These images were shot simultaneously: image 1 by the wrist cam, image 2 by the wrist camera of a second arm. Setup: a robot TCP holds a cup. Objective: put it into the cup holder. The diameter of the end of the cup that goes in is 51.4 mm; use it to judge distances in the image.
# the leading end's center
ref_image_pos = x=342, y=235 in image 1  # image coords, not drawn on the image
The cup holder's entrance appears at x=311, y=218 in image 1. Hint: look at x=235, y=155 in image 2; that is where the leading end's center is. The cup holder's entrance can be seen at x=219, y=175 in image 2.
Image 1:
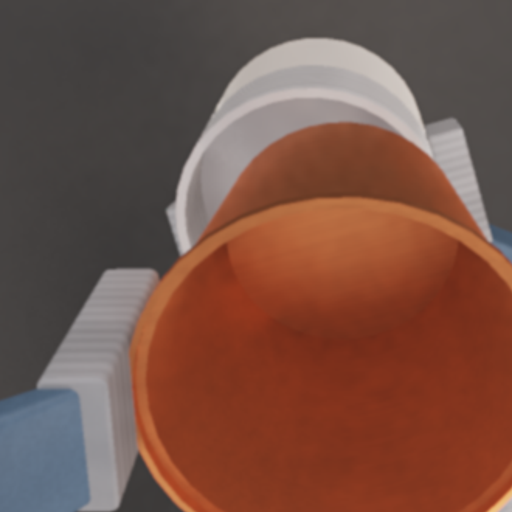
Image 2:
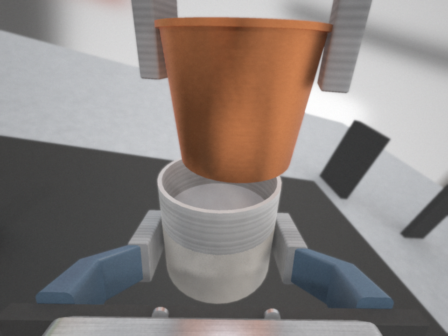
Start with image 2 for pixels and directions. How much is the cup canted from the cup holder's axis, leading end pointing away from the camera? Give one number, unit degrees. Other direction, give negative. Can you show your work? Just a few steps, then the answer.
If it were straight, the cup would be seen about 66° from end-on
It's seen about 65° from end-on
Its tail end leans 66 - 65 = 1° towards the camera, so its leading end points away from the camera
=> 1
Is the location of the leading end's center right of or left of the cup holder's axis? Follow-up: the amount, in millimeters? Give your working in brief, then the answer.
Leading end at x=235, y=155, cup holder at x=219, y=175
Gap along the axis ≈ 11.8 mm
Pushed straight in, it lands at x=234, y=176
Its miss has a component of 14.4 px right
Scale that way ≈ 1.97 px/mm
Offset = 14.4 / 1.97 = 7.3 mm
=> 7.3 mm right
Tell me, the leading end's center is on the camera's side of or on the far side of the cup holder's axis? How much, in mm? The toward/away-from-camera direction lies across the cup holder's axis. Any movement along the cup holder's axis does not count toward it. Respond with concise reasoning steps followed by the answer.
Image 2: leading end at x=235, y=155, cup holder at x=219, y=175
Image 1: leading end at x=342, y=235, cup holder at x=311, y=218
Let g be the gap along the axis, d the offset away from image 2's camera, and s the offset to the right in image 2
s ≈ 7.3 mm
In image 2 it looks 10.0 mm out along the axis: 0.88 g + 0.48 d - 0.02 s = 10.0
In image 1 it looks 3.1 mm out along the axis: 0.41 g - 0.86 d - 0.31 s = 3.1
Solving: g = 11.8 mm, d = -0.6 mm
=> 0.6 mm to the camera's side
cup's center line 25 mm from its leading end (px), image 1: x=343, y=296
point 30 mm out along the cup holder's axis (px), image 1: x=305, y=282
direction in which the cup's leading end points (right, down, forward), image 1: [-0.02, -0.29, 0.96]
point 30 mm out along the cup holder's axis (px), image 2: x=221, y=117
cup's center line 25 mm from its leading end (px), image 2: x=238, y=103
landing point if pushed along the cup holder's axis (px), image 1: x=342, y=213
